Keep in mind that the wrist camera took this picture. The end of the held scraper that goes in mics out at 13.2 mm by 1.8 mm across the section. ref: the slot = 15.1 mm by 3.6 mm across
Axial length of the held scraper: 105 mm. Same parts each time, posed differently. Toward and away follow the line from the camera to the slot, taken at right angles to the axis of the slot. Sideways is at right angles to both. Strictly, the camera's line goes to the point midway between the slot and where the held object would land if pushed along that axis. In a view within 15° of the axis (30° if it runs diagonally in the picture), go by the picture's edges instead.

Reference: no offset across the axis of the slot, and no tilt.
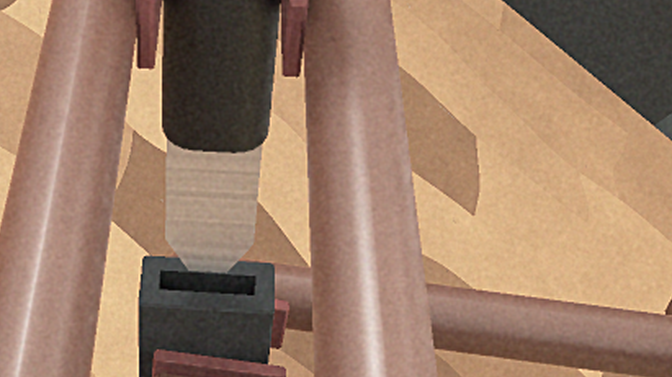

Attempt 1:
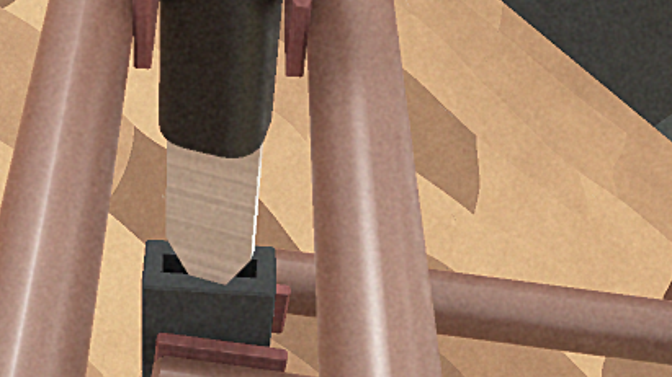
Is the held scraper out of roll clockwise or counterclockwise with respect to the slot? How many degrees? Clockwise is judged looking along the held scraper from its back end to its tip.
clockwise, 14.5°
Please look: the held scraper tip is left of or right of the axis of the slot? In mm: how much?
left, 0.2 mm
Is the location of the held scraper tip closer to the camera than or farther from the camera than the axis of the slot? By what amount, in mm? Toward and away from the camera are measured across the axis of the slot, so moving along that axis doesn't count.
closer, 4.6 mm

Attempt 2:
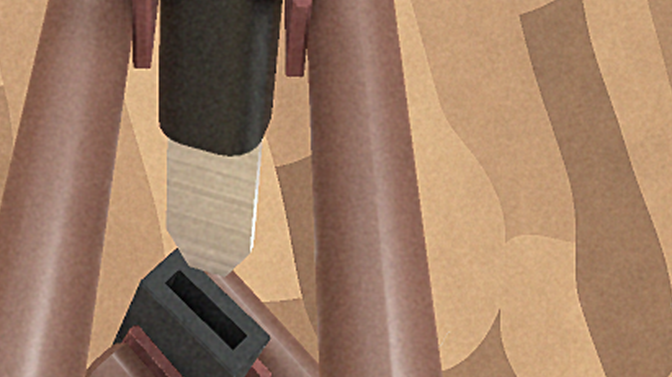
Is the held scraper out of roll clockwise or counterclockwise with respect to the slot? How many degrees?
counterclockwise, 21.5°
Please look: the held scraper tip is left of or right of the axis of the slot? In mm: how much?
left, 2.7 mm
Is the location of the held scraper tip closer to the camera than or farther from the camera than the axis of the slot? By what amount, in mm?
farther, 0.9 mm

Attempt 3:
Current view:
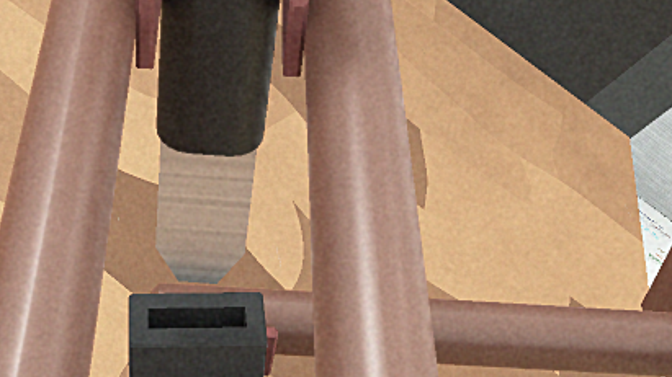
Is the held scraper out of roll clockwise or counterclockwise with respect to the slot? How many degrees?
clockwise, 5.1°
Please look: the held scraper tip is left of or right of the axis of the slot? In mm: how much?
left, 0.2 mm
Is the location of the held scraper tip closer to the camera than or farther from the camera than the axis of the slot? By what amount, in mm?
farther, 3.4 mm

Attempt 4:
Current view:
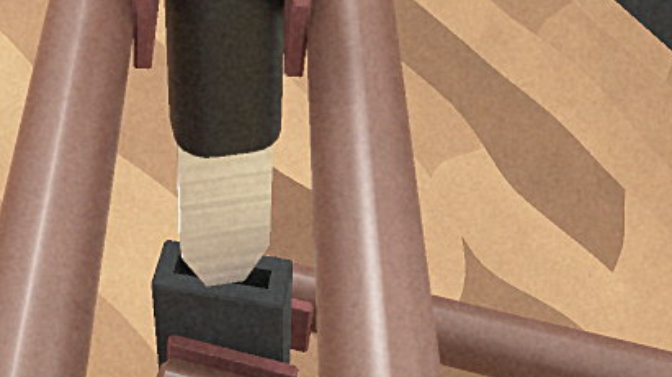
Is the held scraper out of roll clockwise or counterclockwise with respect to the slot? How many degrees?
counterclockwise, 23.2°
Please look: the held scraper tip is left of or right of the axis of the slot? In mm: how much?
right, 0.4 mm
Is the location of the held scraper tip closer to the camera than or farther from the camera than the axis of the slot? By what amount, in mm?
closer, 4.0 mm

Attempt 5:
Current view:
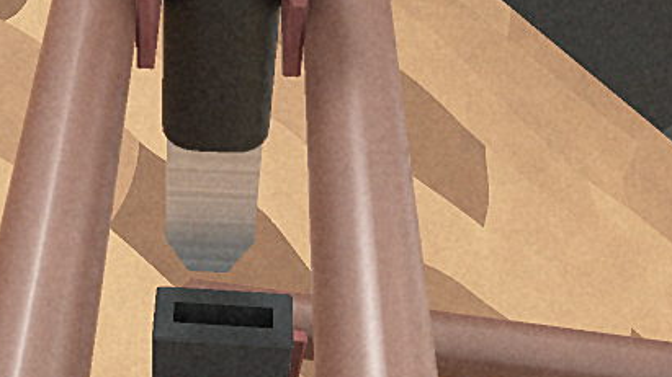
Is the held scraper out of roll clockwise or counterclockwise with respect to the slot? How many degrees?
counterclockwise, 1.0°
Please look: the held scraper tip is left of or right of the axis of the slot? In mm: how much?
left, 2.8 mm
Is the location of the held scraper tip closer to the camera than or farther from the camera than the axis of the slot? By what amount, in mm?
farther, 6.6 mm

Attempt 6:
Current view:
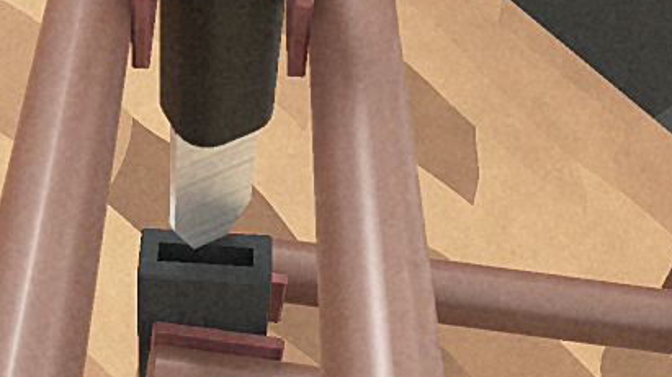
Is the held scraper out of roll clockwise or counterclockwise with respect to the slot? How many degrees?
counterclockwise, 30.8°
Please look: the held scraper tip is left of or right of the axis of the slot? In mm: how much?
right, 0.4 mm
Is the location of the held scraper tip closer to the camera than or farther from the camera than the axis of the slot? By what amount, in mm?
farther, 2.5 mm

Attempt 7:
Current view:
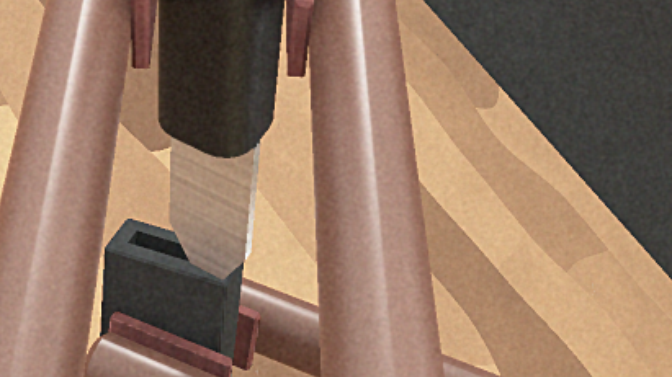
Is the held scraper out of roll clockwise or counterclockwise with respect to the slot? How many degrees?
clockwise, 9.9°
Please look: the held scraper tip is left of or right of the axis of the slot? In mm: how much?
right, 5.5 mm
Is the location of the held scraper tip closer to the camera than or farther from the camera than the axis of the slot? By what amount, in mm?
closer, 6.7 mm
